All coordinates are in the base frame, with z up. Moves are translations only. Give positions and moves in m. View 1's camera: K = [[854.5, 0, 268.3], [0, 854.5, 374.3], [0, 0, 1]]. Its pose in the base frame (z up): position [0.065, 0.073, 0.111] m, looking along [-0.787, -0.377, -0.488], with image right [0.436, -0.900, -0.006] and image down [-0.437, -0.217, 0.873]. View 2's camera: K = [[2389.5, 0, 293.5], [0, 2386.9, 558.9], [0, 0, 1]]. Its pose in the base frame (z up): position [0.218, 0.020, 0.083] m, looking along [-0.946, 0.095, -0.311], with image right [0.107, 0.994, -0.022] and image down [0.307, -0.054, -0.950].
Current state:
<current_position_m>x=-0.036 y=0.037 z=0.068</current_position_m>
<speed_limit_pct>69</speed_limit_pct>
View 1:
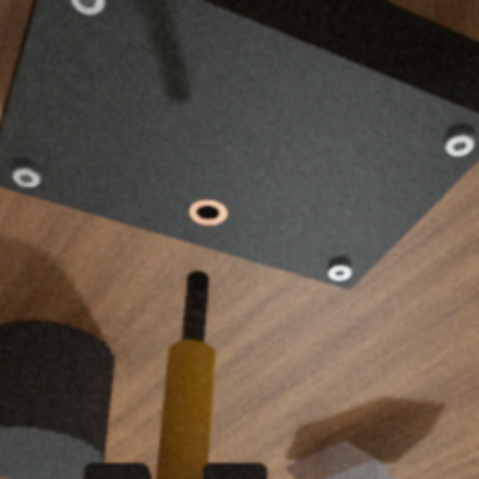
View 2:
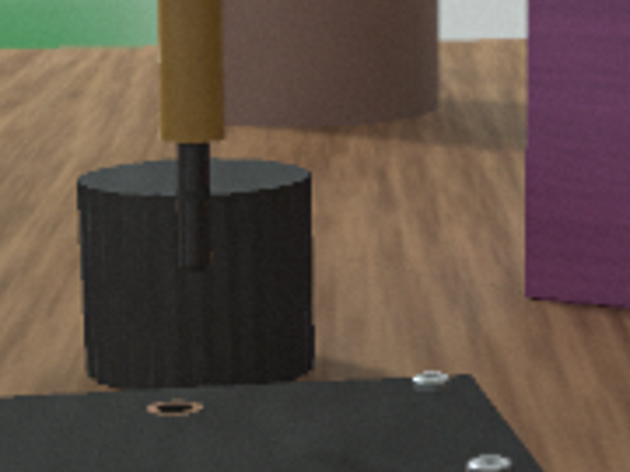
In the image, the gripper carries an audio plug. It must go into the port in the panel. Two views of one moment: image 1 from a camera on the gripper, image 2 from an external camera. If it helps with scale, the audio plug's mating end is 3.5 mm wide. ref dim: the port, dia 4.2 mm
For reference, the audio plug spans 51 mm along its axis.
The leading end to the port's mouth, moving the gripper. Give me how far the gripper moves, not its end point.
x=-0.004 y=-0.003 z=-0.016
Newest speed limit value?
69%
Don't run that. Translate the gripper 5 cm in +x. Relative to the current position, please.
x=0.050 y=0.000 z=0.000
